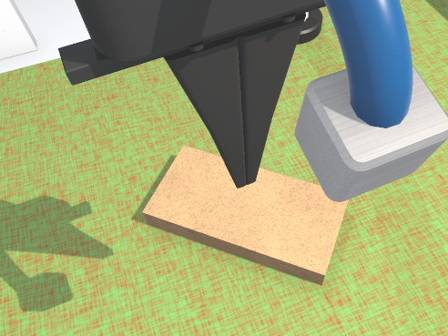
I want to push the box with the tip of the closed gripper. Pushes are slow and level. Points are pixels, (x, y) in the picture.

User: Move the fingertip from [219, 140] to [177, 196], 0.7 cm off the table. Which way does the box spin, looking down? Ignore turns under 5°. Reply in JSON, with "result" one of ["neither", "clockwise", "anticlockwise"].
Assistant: {"result": "anticlockwise"}

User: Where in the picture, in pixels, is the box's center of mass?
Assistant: [247, 209]

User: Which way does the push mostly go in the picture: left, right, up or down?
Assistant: down
